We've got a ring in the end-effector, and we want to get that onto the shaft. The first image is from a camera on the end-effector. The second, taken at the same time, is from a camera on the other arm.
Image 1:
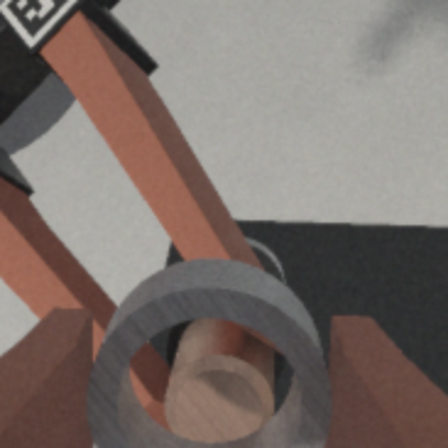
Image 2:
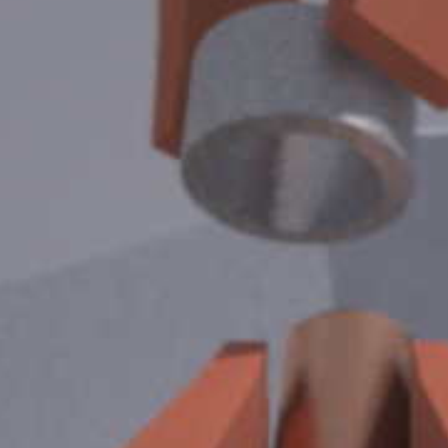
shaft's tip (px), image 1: (218, 411)
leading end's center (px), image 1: (211, 366)
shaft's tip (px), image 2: (353, 332)
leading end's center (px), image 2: (297, 185)
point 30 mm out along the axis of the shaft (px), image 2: (370, 163)
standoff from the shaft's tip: 18 mm
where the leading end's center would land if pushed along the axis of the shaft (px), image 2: (283, 293)
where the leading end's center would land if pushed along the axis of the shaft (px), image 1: (217, 331)

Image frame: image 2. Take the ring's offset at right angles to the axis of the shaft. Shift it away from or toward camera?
Away

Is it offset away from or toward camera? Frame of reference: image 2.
Toward

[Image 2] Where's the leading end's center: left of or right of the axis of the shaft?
left

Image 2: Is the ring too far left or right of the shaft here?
left

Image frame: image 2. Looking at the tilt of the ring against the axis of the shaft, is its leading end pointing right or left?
right

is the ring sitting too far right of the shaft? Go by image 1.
no
